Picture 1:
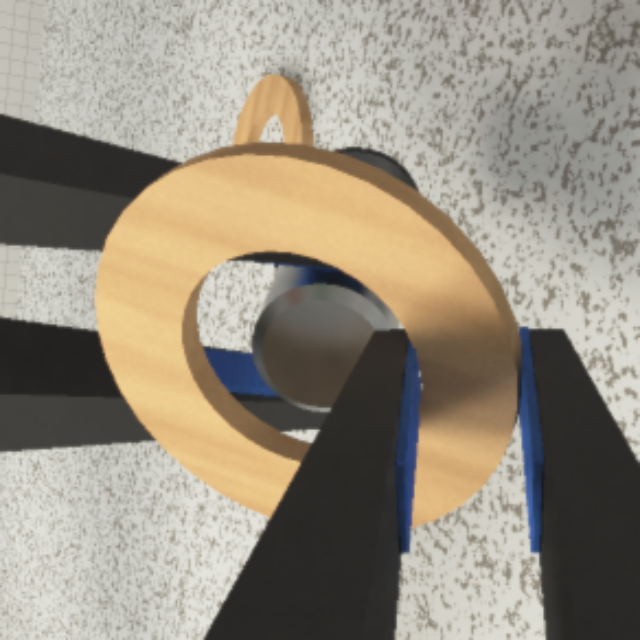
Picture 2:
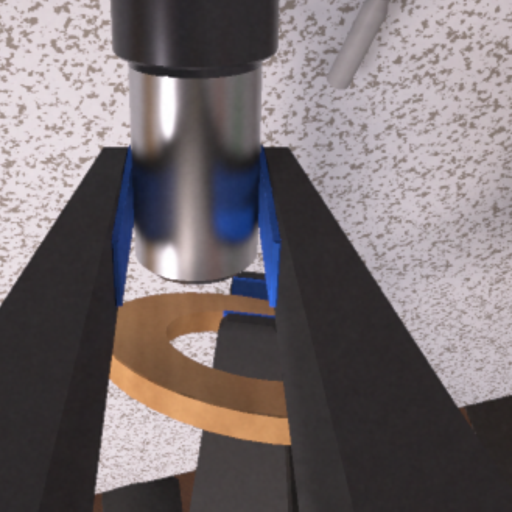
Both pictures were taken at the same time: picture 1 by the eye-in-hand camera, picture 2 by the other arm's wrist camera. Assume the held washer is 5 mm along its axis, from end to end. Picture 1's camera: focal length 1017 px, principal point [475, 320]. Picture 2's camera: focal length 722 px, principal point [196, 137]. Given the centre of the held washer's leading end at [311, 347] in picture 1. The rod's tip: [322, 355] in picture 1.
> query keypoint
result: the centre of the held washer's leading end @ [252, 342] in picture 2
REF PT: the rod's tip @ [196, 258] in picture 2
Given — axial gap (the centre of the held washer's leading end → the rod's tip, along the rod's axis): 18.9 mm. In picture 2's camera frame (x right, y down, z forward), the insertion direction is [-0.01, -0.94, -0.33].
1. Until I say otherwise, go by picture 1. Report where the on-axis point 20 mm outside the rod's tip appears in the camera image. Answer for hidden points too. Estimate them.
[307, 418]
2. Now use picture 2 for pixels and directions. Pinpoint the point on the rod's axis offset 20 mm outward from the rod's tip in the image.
[196, 345]
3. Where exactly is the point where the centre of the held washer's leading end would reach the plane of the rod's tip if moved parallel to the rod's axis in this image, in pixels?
[253, 259]
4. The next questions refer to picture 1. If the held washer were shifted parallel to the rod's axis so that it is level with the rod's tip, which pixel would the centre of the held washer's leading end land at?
[326, 293]
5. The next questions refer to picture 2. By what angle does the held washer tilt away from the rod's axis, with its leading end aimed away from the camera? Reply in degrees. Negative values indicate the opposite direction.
14.5
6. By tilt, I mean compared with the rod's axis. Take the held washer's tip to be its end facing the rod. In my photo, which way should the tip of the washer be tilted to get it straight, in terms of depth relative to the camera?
Toward the camera
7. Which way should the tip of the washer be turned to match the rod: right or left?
Left
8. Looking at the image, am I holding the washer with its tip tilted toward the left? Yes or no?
No
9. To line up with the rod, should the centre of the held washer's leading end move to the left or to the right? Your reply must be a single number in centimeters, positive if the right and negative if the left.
-1.12
